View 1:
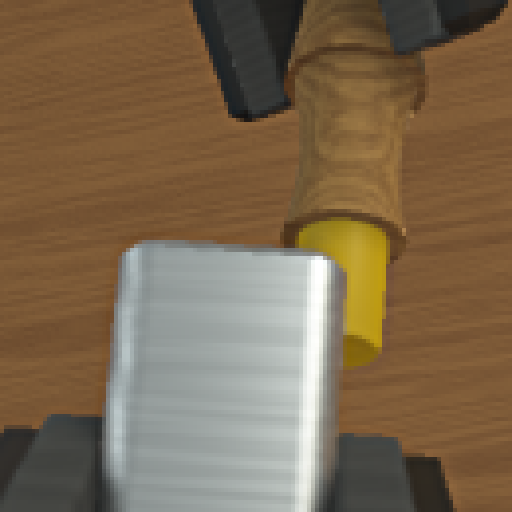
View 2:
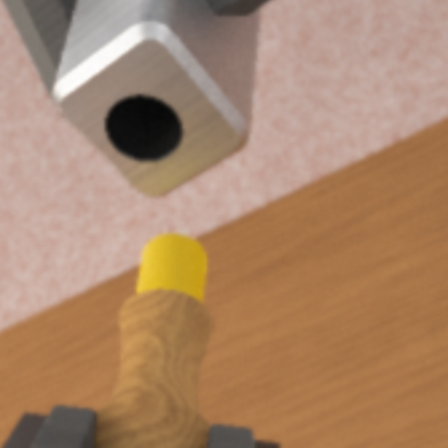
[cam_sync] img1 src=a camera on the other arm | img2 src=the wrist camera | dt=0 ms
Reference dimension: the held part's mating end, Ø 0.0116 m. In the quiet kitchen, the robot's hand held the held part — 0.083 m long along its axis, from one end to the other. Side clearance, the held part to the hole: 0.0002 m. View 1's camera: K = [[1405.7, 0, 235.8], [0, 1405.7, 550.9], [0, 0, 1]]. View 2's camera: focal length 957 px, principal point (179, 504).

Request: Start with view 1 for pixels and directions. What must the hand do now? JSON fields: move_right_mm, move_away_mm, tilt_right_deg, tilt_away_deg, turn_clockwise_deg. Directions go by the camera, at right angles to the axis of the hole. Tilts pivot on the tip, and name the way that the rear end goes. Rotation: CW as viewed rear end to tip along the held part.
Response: {"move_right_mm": -10.5, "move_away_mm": -21.9, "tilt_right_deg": -1, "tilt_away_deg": -2, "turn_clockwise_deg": 0}
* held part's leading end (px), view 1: (334, 350)
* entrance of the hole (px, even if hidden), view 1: (249, 294)
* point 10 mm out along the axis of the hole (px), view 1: (255, 212)
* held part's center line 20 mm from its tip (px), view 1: (345, 209)
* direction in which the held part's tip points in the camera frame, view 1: [-0.09, 0.96, -0.27]
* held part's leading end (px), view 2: (175, 255)
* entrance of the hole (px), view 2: (143, 129)
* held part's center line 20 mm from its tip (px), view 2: (163, 343)
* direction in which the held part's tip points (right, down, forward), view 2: [0.09, -0.87, 0.49]
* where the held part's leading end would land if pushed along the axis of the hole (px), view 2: (176, 244)
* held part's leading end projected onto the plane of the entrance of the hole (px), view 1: (333, 372)
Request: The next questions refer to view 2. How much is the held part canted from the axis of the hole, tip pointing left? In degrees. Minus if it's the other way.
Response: 0
